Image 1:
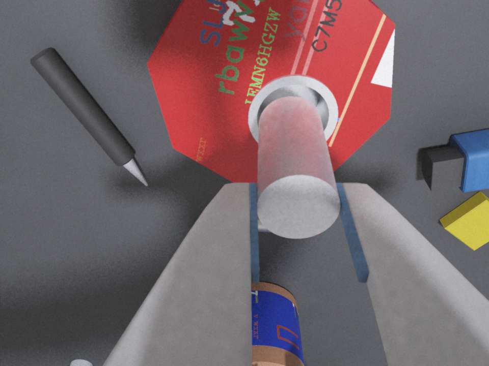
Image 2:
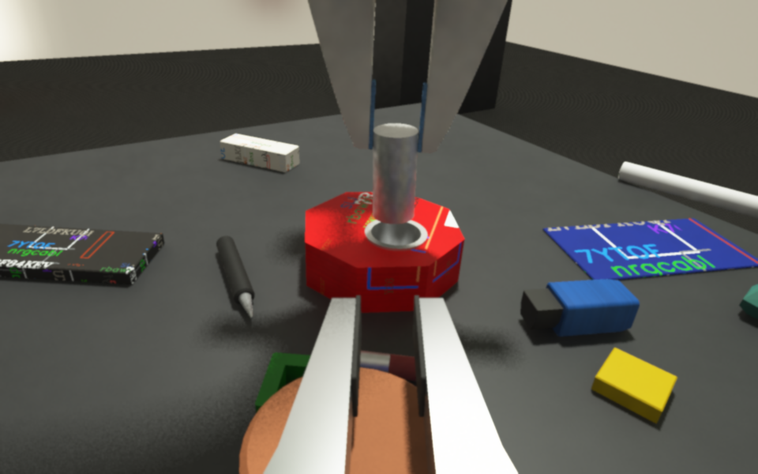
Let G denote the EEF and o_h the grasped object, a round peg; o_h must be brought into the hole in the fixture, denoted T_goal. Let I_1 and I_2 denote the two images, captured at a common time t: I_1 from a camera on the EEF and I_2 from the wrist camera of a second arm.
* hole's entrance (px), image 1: (292, 118)
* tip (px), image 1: (289, 125)
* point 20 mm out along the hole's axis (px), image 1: (297, 144)
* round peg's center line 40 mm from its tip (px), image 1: (296, 190)
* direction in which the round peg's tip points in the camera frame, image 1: [0.04, -0.60, 0.80]
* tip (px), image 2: (393, 214)
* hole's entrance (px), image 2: (396, 232)
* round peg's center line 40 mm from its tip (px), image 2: (395, 146)
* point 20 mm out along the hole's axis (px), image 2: (398, 200)
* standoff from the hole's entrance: 10.0 mm
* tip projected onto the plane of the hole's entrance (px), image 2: (392, 229)
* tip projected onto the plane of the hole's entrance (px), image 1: (287, 112)

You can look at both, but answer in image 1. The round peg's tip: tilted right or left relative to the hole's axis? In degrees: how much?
right, 2°

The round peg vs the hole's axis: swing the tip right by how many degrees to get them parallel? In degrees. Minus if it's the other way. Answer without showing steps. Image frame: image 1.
-2

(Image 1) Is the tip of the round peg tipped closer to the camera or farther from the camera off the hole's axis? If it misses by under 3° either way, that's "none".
none

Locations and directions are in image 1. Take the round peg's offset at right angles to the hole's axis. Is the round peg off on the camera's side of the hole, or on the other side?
the camera's side

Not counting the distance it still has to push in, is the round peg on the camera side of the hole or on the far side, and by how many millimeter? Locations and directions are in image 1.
On the camera side, 3.0 mm.
